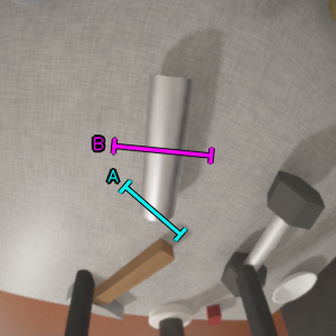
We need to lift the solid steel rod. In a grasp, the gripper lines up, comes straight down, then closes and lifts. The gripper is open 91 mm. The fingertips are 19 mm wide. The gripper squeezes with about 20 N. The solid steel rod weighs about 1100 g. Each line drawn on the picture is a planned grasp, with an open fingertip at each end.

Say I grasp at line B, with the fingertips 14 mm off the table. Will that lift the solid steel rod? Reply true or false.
true
